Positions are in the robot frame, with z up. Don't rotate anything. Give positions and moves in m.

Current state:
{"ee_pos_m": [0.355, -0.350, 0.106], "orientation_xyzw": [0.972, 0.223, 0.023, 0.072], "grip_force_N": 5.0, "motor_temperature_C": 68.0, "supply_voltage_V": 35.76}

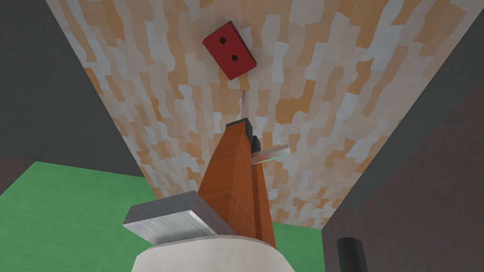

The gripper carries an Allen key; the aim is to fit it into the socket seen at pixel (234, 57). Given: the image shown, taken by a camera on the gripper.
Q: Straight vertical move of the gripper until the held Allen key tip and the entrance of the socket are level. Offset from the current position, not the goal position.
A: [0.000, 0.000, -0.044]
